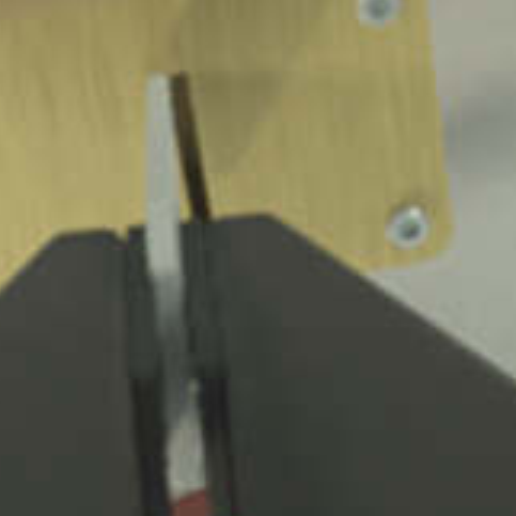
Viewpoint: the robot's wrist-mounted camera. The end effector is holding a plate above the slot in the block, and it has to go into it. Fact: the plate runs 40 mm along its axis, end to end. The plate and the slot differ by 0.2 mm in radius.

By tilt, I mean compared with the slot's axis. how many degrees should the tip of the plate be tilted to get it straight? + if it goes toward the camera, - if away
+9°
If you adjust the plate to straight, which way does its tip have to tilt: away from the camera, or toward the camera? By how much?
Toward the camera, 9 degrees
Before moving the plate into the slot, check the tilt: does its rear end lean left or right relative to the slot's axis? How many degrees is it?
left, 1°
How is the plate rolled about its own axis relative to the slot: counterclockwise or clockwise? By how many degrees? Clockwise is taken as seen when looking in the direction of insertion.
clockwise, 5°
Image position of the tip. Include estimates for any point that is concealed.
[166, 177]
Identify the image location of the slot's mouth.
[192, 168]
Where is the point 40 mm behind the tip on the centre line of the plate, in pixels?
[172, 345]
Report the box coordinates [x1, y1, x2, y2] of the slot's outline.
[163, 71, 220, 261]
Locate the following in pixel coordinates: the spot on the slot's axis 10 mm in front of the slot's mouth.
[199, 212]
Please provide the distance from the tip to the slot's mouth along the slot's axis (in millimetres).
3.6 mm
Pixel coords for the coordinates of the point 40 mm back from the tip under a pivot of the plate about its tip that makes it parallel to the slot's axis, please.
[195, 414]
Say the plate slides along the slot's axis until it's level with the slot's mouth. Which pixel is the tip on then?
[164, 162]
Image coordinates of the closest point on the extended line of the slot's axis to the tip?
[195, 183]
